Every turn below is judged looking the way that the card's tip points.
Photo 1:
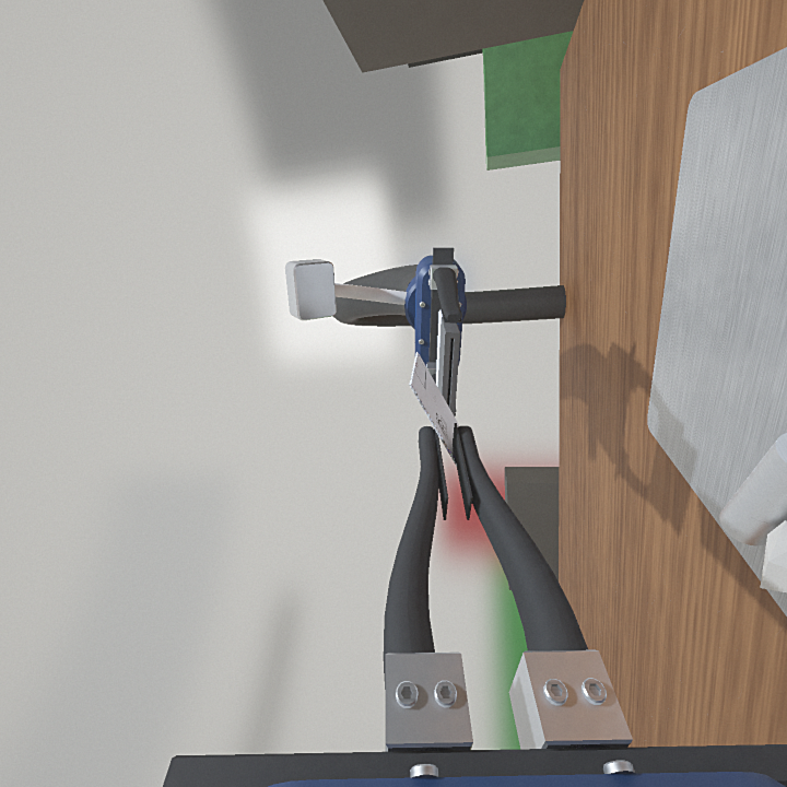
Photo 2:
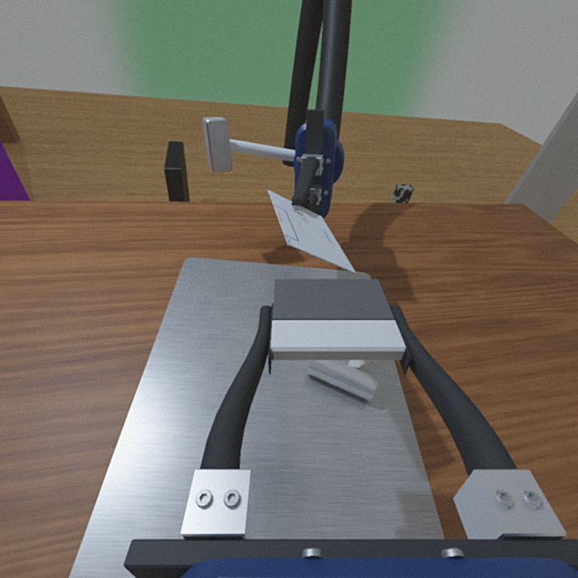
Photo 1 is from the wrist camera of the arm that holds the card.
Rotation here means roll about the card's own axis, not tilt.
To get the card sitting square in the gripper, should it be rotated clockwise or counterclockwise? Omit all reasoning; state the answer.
clockwise
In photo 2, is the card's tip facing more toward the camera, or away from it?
toward
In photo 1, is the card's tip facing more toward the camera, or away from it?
away
